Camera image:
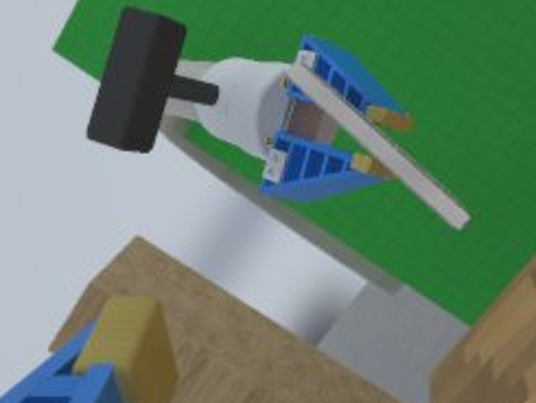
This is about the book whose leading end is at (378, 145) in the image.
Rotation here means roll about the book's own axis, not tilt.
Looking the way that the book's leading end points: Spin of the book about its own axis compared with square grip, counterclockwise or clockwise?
counterclockwise
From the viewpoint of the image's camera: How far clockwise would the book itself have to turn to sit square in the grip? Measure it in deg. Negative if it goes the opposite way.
-26
